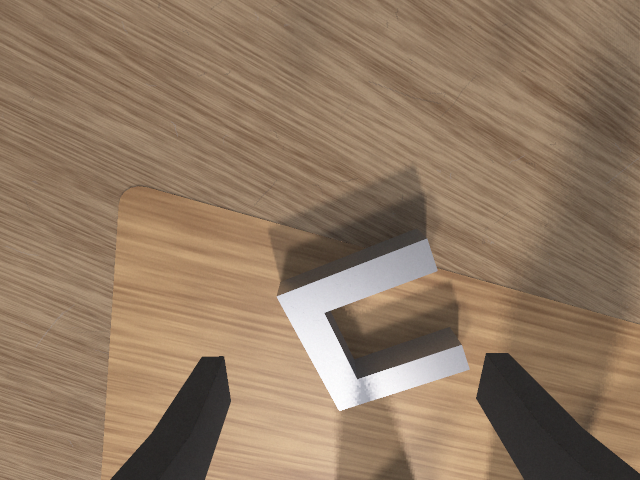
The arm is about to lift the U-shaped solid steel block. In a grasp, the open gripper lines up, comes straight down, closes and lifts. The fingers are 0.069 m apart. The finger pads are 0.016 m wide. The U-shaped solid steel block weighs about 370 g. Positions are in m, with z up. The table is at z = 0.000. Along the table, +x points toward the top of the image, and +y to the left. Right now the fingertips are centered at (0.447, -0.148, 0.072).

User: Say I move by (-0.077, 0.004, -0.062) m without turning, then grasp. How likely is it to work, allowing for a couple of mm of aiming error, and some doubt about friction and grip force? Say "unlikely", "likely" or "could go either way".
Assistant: unlikely

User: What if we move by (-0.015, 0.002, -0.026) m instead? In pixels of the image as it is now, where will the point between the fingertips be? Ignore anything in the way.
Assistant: (338, 354)

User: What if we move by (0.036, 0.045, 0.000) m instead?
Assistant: (166, 258)

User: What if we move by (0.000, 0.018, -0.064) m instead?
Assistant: (301, 273)

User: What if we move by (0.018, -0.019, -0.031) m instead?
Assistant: (399, 269)

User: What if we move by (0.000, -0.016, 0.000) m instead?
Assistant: (414, 378)

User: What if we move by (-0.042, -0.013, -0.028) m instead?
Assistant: (374, 404)

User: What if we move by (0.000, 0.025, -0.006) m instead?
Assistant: (267, 361)

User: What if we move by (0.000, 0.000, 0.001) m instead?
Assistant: (354, 379)
